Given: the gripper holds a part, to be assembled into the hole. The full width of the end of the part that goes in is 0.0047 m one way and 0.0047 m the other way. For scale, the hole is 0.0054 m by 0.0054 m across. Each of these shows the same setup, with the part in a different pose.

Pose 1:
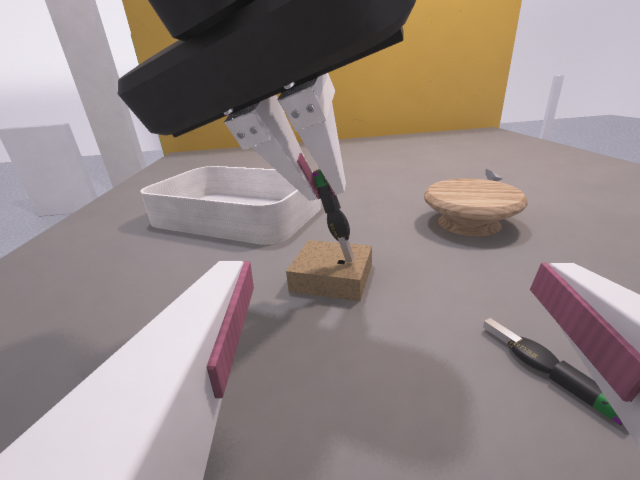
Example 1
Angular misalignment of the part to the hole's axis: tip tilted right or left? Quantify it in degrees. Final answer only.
16 degrees right

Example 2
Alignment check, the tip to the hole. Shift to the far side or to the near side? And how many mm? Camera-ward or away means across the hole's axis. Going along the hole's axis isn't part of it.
2.2 mm to the far side
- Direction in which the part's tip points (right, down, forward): [0.33, 0.88, 0.34]

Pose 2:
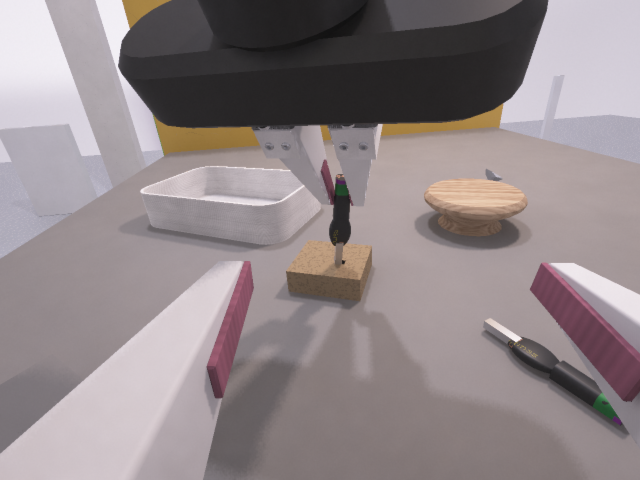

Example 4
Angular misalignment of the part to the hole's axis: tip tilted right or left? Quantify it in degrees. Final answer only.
5 degrees left

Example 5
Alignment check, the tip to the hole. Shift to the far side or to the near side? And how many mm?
2.3 mm to the far side
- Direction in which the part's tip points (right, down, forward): [-0.02, 0.78, 0.62]

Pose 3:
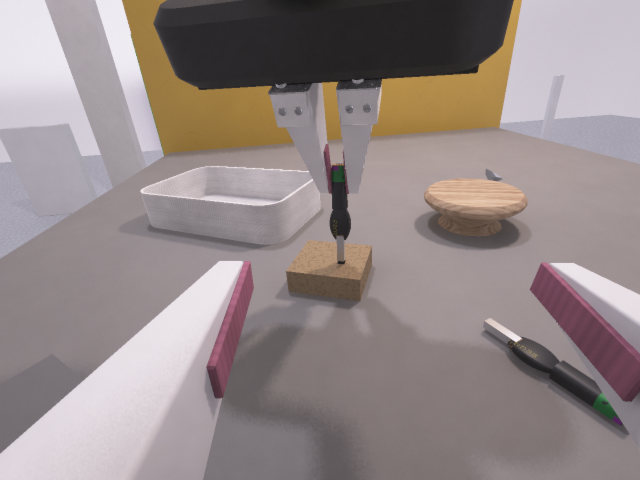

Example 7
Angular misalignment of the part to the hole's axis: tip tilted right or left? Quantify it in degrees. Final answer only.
1 degree left

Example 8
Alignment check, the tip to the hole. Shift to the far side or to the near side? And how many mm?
1.4 mm to the far side
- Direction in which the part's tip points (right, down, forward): [0.05, 0.91, 0.41]

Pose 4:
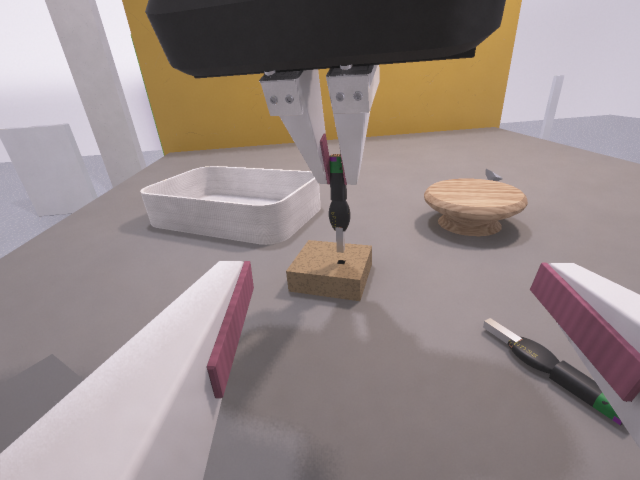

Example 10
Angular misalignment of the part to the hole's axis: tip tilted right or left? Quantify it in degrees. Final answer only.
0 degrees

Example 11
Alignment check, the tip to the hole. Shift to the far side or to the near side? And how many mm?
0.0 mm
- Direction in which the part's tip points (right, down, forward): [0.06, 0.89, 0.45]
